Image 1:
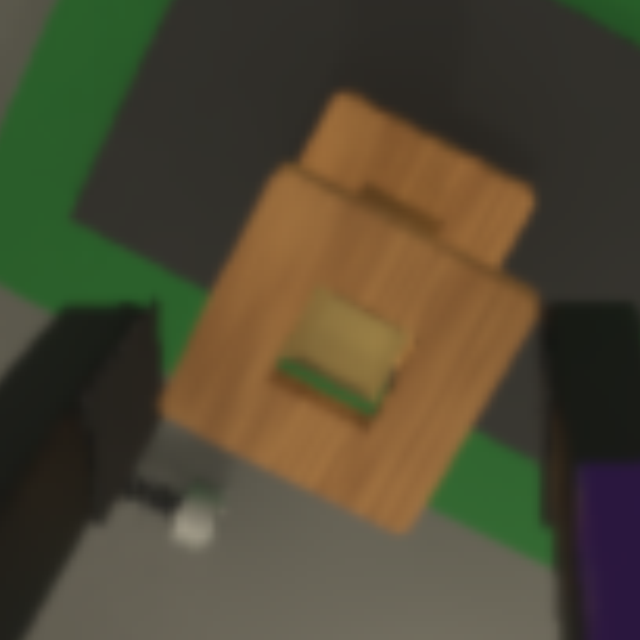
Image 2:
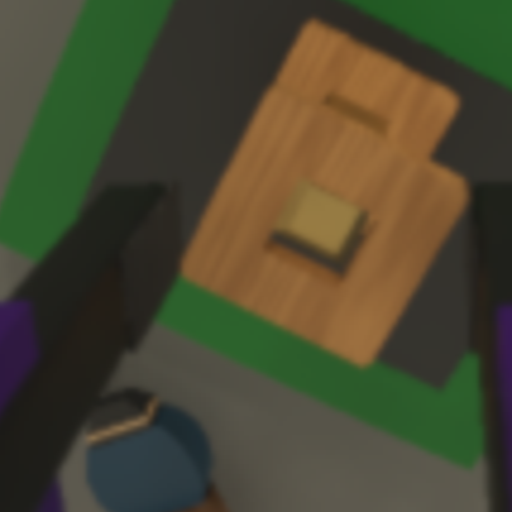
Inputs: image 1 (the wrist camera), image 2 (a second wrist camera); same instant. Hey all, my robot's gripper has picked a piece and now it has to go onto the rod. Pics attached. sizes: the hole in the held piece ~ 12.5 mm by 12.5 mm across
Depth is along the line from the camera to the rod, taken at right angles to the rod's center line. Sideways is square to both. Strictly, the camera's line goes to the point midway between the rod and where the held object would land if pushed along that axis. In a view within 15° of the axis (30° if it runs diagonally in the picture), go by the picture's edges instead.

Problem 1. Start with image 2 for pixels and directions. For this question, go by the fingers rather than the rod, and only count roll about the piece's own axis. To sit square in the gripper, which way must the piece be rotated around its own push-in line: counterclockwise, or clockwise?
It must be rotated counterclockwise, by 29 degrees.

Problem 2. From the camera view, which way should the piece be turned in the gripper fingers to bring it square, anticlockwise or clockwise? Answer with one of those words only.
anticlockwise
